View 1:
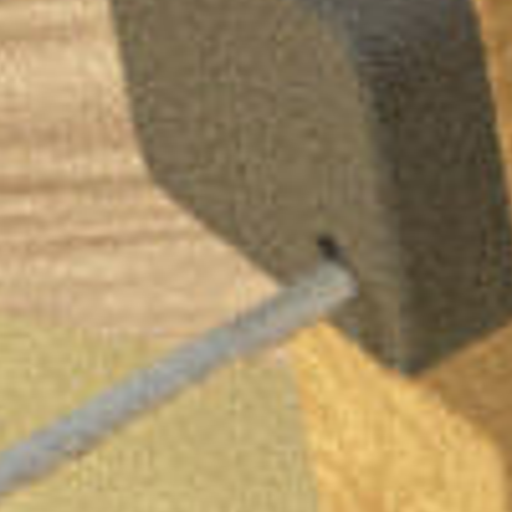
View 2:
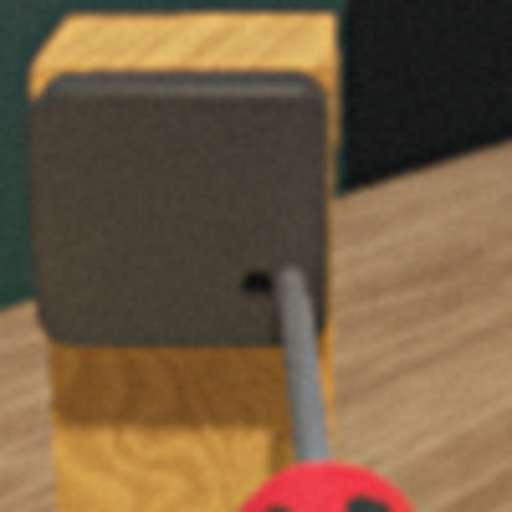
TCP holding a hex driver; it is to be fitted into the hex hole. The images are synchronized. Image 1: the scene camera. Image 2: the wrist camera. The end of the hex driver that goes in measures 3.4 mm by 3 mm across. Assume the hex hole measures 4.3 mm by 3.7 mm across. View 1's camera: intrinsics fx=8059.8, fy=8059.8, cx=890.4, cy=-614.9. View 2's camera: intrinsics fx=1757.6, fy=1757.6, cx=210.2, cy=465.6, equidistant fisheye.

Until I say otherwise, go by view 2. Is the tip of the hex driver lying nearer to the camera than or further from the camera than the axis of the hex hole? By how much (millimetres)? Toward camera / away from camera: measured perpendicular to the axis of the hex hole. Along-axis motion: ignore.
nearer, 2 mm
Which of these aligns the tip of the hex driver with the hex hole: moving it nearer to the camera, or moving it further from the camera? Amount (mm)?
further, 2 mm
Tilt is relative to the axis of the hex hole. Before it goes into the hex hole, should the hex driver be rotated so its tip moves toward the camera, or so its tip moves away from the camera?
It should be rotated so its tip moves toward the camera.
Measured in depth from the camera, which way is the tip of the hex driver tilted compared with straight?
Away from the camera
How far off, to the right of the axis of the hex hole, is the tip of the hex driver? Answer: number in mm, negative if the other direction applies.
+4
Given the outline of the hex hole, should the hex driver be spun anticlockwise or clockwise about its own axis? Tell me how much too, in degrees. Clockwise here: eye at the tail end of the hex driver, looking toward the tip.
Hard to tell from this view: somewhere between 9 deg clockwise and 24 deg anticlockwise. A closer look or another angle would help.
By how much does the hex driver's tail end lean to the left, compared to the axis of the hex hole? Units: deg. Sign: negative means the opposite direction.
-3
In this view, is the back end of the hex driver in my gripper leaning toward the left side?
No
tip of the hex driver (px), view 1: [342, 281]
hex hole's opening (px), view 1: [333, 257]
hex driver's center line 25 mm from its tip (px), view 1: [54, 450]
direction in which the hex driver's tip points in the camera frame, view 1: [0.74, -0.40, 0.54]
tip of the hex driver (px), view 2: [291, 280]
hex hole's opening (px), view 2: [257, 285]
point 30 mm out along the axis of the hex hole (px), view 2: [245, 384]
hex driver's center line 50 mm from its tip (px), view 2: [311, 443]
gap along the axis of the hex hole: 2 mm
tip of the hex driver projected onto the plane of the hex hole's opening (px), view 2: [291, 275]
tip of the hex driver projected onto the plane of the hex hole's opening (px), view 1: [364, 269]
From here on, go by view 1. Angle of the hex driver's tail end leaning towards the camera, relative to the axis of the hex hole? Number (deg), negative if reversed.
+4
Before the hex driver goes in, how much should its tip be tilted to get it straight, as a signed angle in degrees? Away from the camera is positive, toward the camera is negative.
-4°
